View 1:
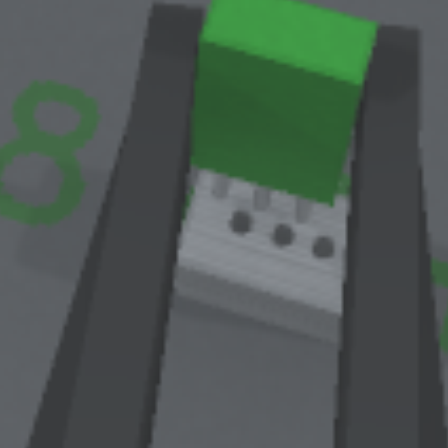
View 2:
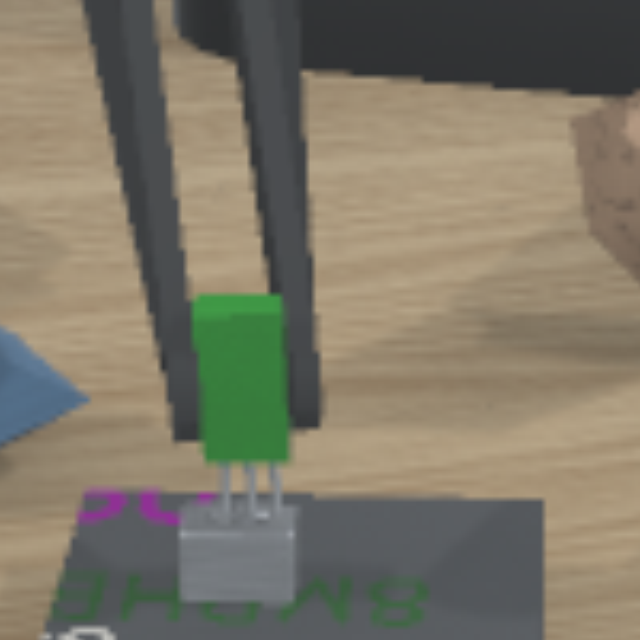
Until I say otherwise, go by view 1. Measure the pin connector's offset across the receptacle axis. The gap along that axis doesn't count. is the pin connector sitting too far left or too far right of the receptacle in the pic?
too far left

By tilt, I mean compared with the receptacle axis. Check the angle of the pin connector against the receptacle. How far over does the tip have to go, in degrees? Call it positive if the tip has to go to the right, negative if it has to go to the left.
+3°

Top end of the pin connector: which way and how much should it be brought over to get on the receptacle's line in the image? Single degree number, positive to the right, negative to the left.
-3°

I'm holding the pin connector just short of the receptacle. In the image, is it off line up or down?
up

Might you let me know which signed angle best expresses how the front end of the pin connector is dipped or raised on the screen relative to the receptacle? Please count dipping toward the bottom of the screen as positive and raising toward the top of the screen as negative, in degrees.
+5°

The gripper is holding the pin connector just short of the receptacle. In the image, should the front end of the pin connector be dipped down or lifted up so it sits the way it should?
up

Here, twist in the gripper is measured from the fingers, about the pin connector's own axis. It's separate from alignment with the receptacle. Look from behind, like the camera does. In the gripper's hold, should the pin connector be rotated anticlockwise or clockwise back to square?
It should be rotated anticlockwise by 10 degrees.

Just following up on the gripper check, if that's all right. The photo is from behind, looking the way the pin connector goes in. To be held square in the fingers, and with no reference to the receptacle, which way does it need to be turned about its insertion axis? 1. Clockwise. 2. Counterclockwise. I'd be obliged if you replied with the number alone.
2

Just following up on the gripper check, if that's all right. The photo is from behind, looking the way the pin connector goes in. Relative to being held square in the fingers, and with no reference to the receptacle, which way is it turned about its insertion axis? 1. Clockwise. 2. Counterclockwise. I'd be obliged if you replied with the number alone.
1
